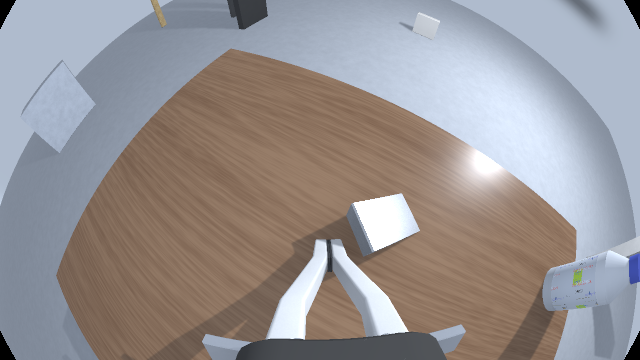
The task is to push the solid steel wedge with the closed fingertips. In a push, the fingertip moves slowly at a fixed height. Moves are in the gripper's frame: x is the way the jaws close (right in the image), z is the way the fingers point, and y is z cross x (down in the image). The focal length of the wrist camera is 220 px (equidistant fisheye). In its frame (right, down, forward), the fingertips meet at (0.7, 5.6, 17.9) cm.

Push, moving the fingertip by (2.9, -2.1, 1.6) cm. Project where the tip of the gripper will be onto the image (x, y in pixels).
(360, 216)

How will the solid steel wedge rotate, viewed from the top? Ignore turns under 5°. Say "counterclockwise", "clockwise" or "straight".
clockwise

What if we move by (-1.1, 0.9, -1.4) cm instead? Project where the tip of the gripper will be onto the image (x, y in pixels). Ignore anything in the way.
(315, 263)

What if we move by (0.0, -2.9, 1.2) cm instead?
(328, 208)
